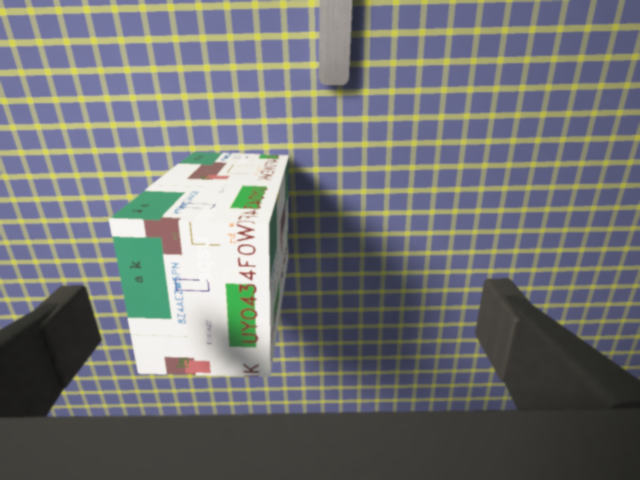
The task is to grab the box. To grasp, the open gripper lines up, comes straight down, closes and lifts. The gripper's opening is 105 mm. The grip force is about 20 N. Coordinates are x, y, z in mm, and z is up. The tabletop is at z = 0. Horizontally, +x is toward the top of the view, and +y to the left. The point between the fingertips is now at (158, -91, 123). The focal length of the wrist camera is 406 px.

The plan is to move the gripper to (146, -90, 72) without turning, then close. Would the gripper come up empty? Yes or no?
Yes

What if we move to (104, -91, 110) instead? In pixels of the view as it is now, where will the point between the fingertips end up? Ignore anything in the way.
(294, 414)

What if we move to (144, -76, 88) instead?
(254, 286)

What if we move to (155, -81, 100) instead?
(261, 277)

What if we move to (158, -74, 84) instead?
(247, 248)
